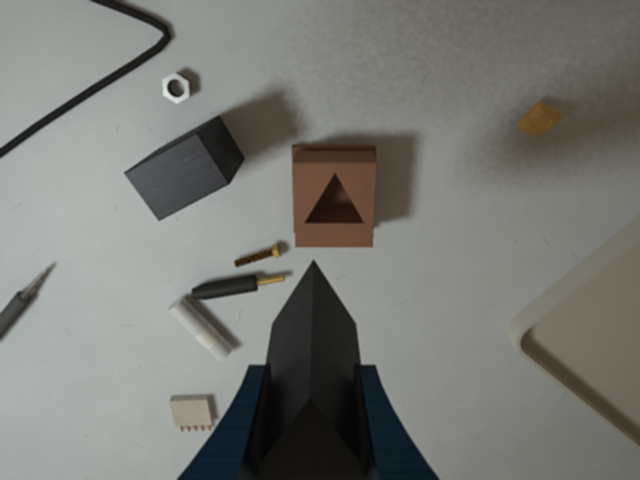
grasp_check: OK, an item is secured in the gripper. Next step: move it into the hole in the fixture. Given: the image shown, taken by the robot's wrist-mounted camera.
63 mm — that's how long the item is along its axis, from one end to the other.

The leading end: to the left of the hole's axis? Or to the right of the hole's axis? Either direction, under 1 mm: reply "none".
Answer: Left
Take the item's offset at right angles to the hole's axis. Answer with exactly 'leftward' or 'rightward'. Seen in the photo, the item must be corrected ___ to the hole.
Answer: rightward
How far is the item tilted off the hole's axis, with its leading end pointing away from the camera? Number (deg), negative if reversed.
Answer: 0
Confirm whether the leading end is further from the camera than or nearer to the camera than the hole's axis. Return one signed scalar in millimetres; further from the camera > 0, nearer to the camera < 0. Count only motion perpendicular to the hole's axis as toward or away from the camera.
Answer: 7
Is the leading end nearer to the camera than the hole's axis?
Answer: No
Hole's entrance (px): (334, 207)
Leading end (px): (313, 303)
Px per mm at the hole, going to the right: 2.0
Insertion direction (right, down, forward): [0.00, -0.42, 0.91]
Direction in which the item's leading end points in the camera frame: [0.00, -0.42, 0.91]
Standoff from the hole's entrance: 76 mm
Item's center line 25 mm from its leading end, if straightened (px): (312, 348)
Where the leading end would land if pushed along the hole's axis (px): (315, 220)
